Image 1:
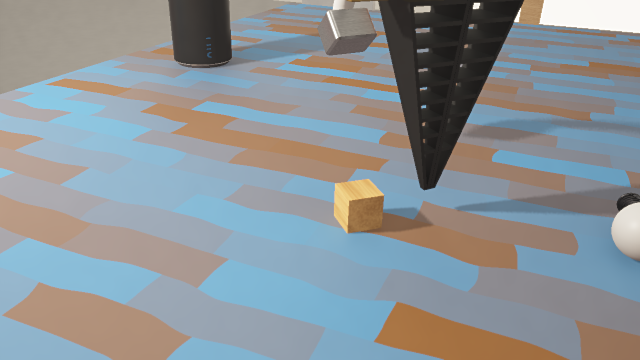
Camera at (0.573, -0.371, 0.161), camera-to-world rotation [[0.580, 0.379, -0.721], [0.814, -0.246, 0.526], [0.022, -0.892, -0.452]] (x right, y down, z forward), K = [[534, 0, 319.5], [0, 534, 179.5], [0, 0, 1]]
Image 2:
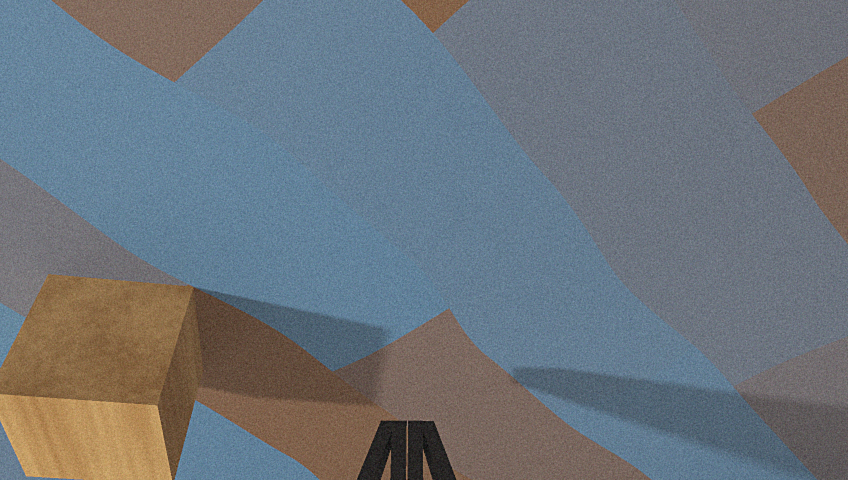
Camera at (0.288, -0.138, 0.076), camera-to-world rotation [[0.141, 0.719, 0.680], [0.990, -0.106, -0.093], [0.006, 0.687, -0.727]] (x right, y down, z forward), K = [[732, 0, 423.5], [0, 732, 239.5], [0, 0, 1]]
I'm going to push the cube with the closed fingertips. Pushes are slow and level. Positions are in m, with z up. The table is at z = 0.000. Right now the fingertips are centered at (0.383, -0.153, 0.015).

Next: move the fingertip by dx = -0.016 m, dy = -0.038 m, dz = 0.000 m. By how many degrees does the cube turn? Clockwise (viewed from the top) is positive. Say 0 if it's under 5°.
-21

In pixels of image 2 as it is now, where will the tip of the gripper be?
(120, 388)

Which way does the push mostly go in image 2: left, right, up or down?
left

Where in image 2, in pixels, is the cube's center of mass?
(111, 380)

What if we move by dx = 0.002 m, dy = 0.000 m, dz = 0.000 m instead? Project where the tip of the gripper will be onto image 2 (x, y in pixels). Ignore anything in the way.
(409, 435)

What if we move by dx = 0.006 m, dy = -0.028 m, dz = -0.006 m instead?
(249, 432)

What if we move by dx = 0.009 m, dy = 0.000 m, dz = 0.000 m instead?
(415, 458)
